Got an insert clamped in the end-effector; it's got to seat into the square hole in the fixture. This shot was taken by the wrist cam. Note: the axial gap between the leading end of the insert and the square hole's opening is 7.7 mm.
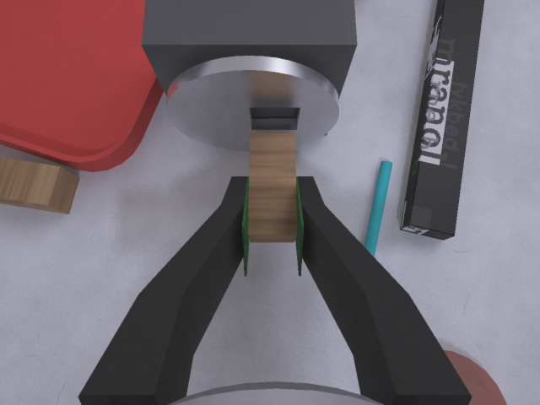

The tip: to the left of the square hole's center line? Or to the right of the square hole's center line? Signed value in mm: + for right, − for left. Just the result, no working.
-0.9
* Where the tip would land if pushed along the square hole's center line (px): [272, 124]
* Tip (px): [272, 142]
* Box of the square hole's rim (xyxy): [249, 107, 300, 129]

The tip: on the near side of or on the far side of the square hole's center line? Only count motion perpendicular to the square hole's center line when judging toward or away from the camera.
Far side

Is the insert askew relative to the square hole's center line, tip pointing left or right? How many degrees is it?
0°
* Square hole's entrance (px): [274, 119]
